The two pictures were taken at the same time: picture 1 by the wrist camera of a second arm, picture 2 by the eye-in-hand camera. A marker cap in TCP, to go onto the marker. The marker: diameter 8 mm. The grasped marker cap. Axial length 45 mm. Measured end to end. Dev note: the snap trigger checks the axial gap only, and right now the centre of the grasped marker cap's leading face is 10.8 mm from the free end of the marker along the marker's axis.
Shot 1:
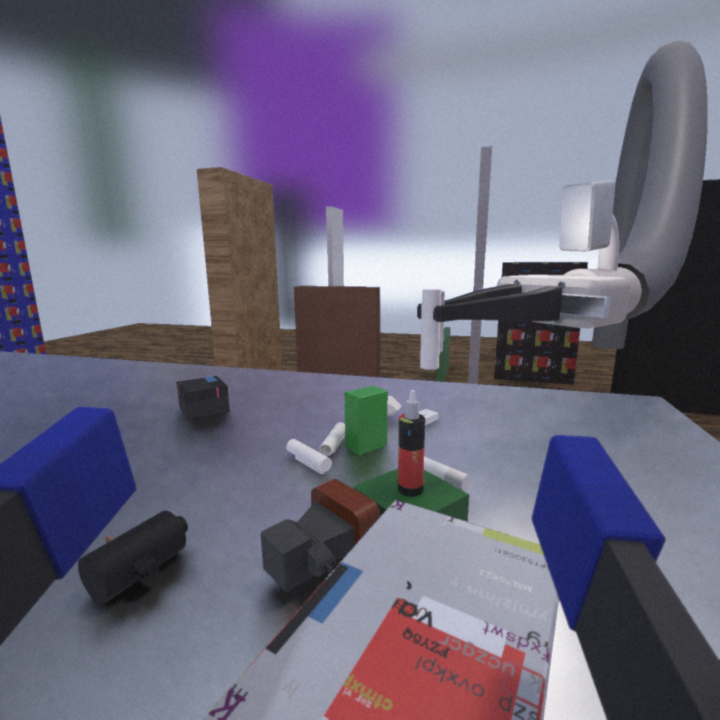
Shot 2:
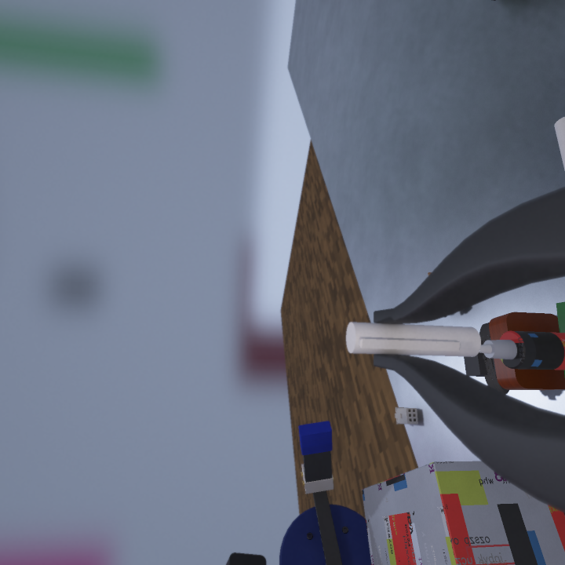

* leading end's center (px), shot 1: (429, 367)
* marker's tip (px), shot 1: (412, 390)
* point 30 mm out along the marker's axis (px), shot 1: (413, 338)
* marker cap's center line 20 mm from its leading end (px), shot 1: (430, 333)
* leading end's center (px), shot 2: (472, 341)
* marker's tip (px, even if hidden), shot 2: (474, 348)
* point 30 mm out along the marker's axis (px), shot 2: (403, 346)
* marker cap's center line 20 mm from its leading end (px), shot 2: (420, 340)
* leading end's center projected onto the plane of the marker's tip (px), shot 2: (499, 342)
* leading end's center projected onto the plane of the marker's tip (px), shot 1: (428, 385)

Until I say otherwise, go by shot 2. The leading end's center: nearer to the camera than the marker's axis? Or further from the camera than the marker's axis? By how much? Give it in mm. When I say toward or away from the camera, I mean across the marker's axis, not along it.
14.9 mm nearer

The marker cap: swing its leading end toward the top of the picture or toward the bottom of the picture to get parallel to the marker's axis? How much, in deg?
0.2° up

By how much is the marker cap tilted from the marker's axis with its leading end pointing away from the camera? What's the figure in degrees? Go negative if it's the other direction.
-0.3
